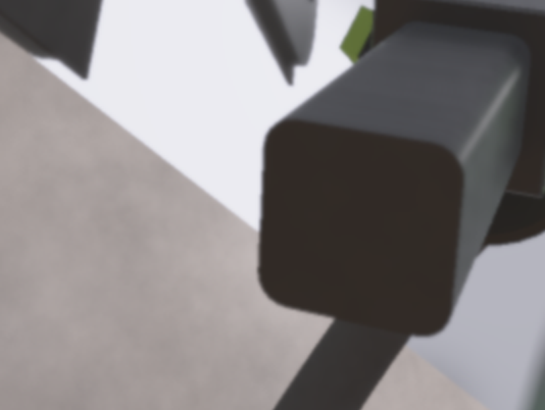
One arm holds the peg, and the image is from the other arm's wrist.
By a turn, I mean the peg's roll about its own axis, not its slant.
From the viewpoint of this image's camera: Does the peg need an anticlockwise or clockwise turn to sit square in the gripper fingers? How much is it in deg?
15.4° clockwise
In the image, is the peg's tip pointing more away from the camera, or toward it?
Toward
